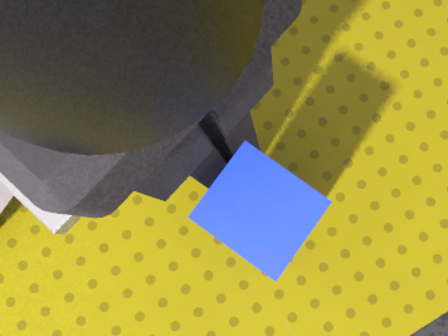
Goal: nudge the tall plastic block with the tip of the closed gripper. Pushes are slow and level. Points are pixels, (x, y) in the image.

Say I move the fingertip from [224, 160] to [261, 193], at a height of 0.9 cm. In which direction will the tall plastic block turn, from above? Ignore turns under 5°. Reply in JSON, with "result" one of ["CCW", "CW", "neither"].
{"result": "CW"}
